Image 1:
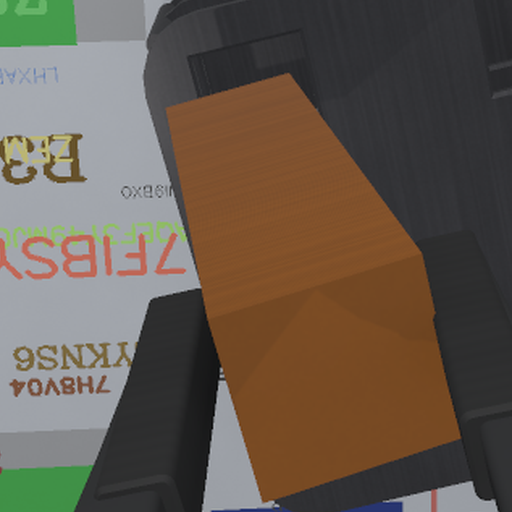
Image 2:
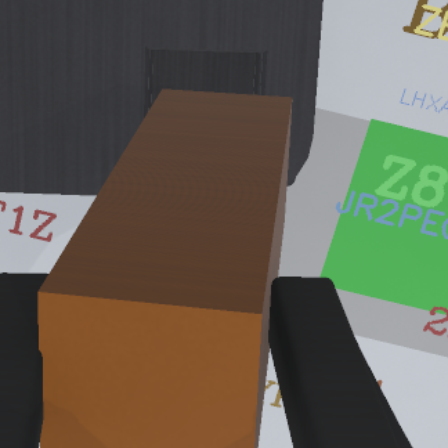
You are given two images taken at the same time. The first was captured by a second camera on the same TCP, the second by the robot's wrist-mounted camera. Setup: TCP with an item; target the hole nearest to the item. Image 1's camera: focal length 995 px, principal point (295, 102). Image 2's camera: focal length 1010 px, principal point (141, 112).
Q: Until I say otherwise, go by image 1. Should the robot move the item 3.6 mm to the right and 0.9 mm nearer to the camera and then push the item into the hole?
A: No. Tilt the item's back end 7° to the left, pivoting on its leading end. Then make that move, and push it straight in.
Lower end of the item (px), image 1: (243, 148)
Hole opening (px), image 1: (258, 97)
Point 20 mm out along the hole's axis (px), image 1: (260, 124)
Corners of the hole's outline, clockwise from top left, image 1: (191, 59), (299, 32), (324, 135), (219, 161)
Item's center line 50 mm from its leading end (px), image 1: (285, 248)
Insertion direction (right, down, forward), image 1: [-0.05, -0.29, 0.96]
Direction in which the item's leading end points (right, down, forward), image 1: [-0.18, -0.26, 0.95]
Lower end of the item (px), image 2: (224, 154)
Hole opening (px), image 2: (203, 106)
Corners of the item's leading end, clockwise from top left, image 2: (162, 88), (292, 97), (284, 219), (159, 208)
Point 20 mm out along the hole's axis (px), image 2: (204, 133)
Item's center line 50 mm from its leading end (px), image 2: (190, 261)
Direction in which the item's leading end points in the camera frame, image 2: [0.18, -0.28, 0.94]
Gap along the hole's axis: 32.8 mm
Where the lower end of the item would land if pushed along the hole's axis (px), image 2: (220, 106)
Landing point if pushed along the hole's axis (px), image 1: (243, 101)
